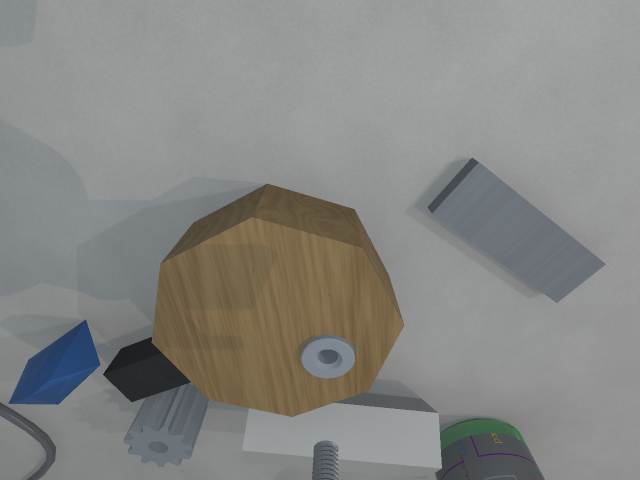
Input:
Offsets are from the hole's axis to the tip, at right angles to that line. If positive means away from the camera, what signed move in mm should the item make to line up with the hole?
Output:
+3 mm
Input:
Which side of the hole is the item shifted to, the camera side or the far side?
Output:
The camera side, 3 mm.
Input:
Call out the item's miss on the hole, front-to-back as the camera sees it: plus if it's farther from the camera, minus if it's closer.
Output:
-3 mm
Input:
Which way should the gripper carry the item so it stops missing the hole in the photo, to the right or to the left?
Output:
It should carry it to the right.
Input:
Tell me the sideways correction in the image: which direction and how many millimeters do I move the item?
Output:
Right, 1 mm
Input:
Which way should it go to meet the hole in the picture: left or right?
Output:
Right
